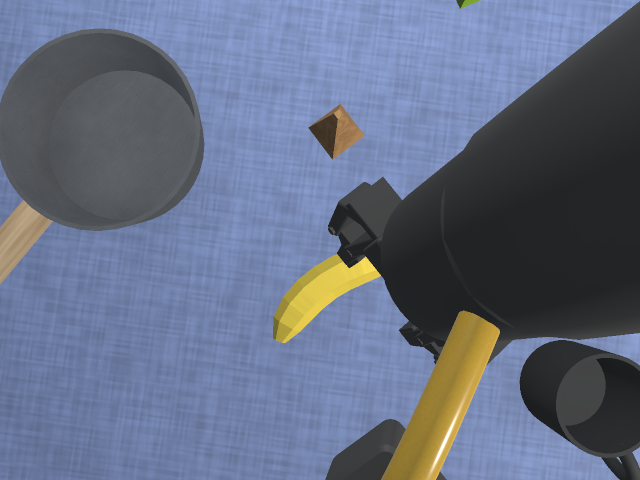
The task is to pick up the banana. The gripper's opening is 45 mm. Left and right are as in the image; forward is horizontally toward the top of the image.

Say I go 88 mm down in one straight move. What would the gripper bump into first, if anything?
Nothing
